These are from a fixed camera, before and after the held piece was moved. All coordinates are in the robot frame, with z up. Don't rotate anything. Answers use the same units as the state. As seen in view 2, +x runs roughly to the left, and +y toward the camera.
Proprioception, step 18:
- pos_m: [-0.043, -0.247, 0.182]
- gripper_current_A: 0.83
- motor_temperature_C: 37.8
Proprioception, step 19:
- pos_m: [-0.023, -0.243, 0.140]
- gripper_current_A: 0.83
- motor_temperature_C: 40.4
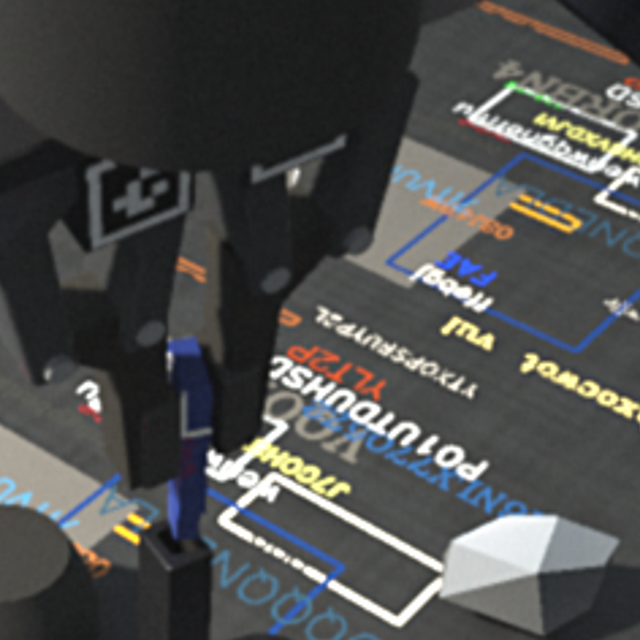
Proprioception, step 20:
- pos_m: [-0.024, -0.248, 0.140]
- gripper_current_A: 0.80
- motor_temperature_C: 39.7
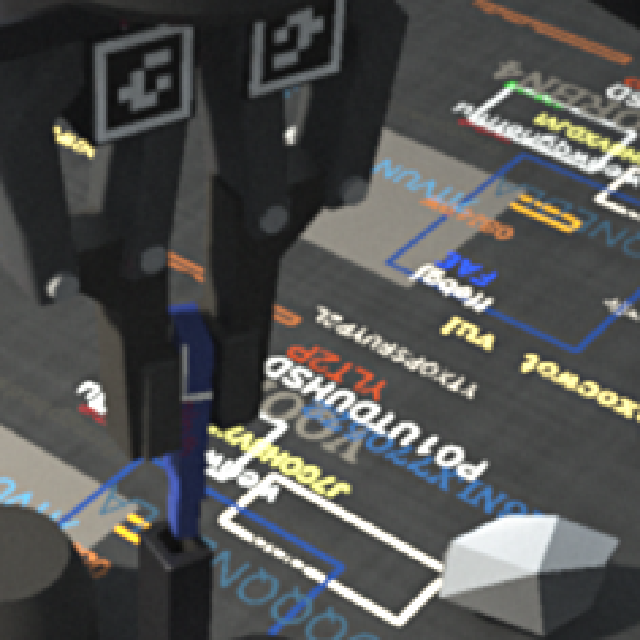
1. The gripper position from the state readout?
[-0.024, -0.248, 0.140]
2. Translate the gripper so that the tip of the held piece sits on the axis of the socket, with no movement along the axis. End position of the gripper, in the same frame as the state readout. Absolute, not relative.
[-0.023, -0.247, 0.140]
